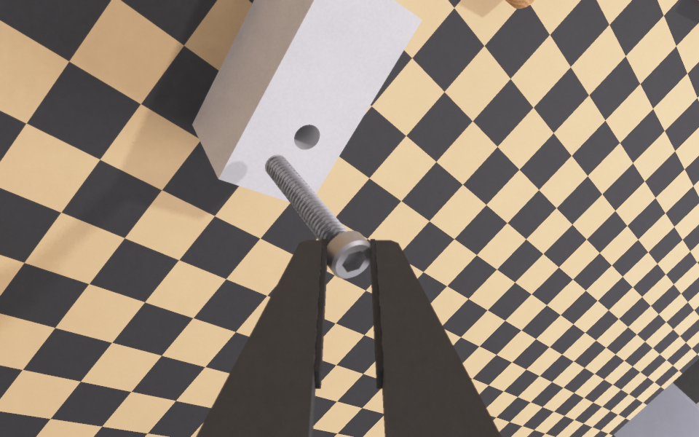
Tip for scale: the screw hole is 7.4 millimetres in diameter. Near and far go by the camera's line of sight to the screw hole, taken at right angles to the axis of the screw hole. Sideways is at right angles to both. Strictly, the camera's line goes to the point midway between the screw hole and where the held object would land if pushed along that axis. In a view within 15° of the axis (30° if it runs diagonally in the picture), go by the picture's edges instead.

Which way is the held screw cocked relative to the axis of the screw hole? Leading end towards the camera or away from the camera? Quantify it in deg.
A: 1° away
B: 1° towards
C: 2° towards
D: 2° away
C

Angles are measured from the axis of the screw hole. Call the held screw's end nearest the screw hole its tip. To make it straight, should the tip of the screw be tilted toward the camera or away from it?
The tip should be tilted 2° away from the camera.

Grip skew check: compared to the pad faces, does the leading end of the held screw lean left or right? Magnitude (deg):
28° left

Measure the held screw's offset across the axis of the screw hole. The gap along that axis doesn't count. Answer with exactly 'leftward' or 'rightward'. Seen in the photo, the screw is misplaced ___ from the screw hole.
leftward

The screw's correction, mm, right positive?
10.7 mm

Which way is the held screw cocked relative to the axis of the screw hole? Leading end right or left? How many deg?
3° left

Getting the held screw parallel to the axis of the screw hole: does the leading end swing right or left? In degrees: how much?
3° right
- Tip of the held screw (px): (275, 164)
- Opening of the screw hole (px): (307, 137)
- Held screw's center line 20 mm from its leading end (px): (309, 206)
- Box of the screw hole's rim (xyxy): [294, 124, 319, 149]
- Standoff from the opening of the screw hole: 9.5 mm
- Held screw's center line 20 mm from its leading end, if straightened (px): (303, 207)
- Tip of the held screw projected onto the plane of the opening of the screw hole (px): (264, 147)
